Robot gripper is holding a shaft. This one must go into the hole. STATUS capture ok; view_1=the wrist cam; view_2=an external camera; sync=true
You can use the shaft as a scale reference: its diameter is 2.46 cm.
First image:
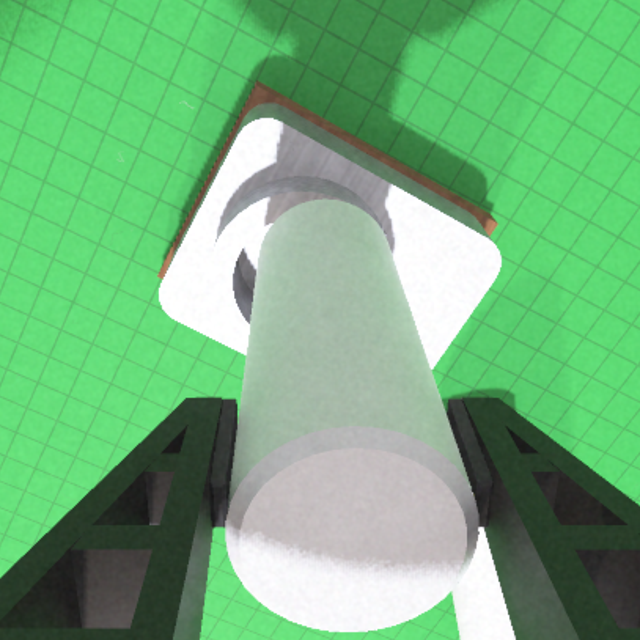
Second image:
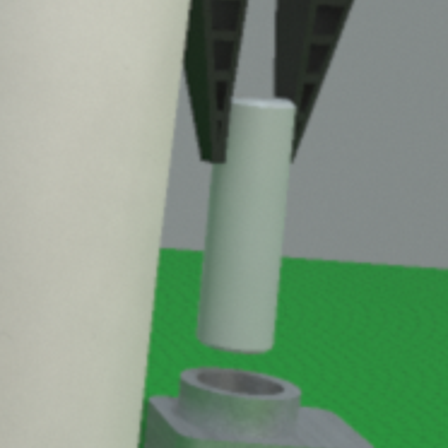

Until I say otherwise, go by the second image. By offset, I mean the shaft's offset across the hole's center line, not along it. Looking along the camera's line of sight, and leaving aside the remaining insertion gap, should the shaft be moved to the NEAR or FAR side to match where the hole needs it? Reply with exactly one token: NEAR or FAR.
NEAR
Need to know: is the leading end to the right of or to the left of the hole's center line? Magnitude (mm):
Left, 3 mm
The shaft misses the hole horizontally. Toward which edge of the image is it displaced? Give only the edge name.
left
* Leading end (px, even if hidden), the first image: (324, 261)
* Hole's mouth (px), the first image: (301, 284)
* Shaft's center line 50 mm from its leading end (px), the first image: (337, 387)
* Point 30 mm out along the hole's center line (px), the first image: (303, 347)
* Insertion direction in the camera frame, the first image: [0.00, -0.42, 0.91]
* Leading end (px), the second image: (233, 345)
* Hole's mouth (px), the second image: (240, 383)
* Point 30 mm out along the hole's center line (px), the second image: (248, 292)
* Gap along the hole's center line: 10 mm
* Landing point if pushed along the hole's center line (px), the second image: (230, 375)
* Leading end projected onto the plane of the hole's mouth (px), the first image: (322, 244)
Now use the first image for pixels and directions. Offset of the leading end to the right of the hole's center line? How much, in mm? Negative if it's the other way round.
+5
